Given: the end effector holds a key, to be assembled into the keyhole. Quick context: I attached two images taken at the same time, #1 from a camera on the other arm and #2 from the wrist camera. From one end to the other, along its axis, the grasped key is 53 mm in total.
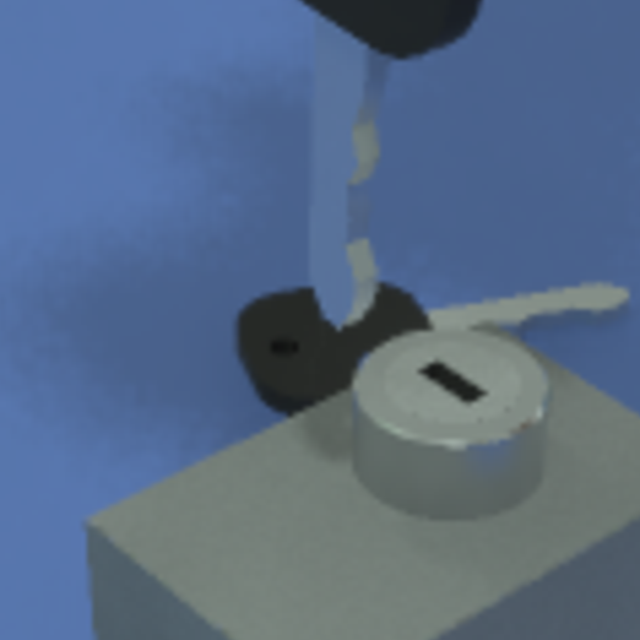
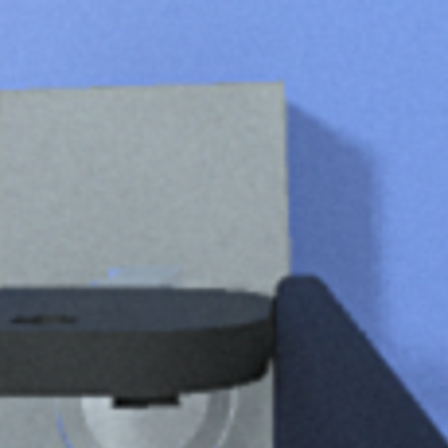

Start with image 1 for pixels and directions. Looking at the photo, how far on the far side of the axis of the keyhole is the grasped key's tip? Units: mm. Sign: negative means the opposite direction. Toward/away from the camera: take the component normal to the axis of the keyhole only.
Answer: -7.0
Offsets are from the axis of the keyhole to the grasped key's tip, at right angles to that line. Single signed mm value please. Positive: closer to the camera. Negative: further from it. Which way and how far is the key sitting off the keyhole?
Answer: 7.0
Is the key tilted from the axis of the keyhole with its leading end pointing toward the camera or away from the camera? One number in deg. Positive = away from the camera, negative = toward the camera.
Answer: +2
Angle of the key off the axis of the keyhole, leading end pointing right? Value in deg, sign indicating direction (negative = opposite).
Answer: -1
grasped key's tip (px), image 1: (342, 318)
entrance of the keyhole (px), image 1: (452, 382)
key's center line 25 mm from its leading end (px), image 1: (352, 57)
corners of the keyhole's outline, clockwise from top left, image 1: (416, 370), (437, 360), (489, 394), (467, 405)
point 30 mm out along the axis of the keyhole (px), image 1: (467, 86)
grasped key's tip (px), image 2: (150, 277)
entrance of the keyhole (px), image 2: (145, 393)
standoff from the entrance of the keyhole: 11.4 mm
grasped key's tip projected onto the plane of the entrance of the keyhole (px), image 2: (160, 267)
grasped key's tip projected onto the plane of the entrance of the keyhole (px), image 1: (341, 425)
